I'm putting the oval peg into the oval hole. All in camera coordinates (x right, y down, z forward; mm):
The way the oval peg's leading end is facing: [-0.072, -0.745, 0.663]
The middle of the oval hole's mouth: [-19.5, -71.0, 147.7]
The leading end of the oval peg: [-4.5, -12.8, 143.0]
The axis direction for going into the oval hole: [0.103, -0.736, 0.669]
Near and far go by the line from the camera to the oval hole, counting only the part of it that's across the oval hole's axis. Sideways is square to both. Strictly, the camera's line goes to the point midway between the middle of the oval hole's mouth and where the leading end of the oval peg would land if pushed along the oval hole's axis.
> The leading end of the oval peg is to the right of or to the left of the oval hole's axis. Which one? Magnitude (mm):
right, 29.5 mm
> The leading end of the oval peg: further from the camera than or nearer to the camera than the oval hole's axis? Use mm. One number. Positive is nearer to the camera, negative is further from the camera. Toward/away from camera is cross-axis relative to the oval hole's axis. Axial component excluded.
-28.1
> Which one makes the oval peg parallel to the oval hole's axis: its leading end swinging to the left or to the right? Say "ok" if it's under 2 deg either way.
right
